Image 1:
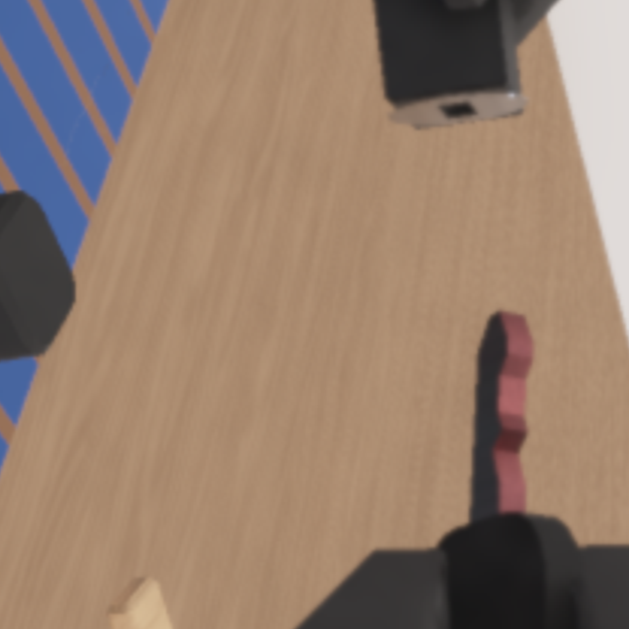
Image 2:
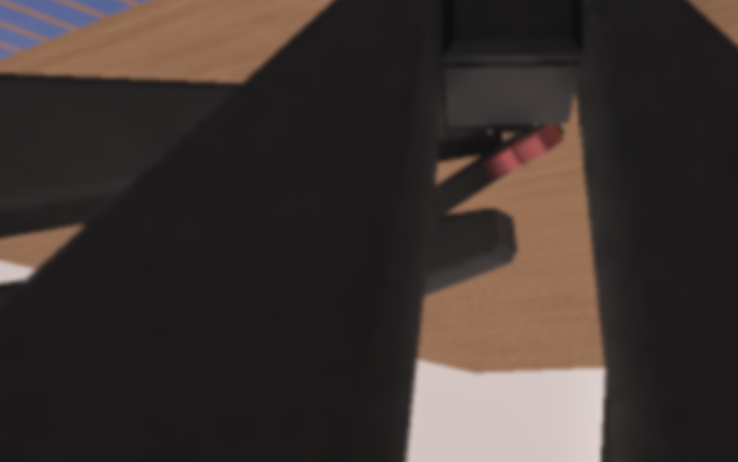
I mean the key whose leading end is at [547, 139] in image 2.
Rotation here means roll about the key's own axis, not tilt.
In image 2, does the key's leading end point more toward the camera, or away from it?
Toward

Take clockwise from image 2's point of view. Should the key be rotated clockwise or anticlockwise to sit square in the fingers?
Clockwise

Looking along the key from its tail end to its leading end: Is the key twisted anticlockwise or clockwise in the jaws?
Clockwise

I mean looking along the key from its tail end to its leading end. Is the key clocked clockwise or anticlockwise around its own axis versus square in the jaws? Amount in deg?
Clockwise, 28°

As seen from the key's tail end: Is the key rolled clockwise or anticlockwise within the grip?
Clockwise
